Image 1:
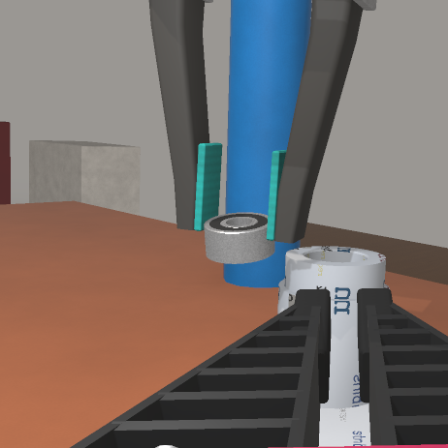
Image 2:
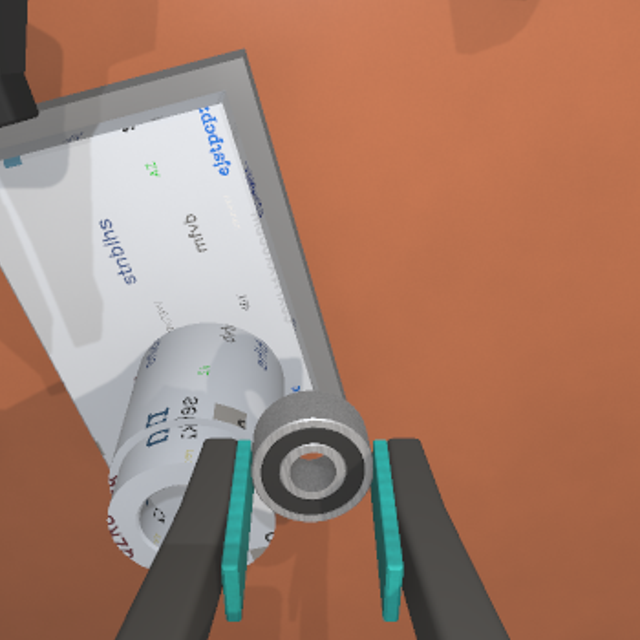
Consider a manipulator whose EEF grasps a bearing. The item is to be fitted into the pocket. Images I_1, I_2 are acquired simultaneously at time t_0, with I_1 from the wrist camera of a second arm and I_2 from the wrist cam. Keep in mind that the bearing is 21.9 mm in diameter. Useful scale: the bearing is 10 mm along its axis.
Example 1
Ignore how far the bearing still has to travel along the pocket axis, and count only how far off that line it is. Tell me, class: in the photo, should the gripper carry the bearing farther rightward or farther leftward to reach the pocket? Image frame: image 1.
It should carry it farther rightward.
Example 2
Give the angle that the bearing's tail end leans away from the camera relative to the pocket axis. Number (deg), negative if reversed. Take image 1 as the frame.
-9.0
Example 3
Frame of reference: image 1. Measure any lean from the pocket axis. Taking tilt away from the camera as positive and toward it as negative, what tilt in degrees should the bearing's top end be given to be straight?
+9.0°
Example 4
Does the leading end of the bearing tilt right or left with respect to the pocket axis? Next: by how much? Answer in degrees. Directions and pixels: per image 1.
4.1 deg right
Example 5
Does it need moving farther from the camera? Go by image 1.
Yes.
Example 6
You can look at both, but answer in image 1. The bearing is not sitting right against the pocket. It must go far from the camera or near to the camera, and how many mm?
Far from the camera, by 16.7 mm.
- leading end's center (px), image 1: (240,251)
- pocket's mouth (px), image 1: (336,255)
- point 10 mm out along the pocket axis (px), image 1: (337,227)
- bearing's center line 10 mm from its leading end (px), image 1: (239,221)
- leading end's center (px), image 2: (310,441)
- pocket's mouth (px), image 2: (192,524)
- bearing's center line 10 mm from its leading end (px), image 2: (313,472)
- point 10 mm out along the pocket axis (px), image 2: (186,563)
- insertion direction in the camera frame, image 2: [-0.04, -0.50, 0.87]
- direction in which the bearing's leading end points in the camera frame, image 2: [-0.05, -0.34, 0.94]
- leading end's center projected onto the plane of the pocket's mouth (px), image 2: (309,428)
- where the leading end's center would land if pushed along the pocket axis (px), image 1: (240,262)
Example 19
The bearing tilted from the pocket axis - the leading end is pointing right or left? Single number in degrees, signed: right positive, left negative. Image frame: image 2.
-0.3
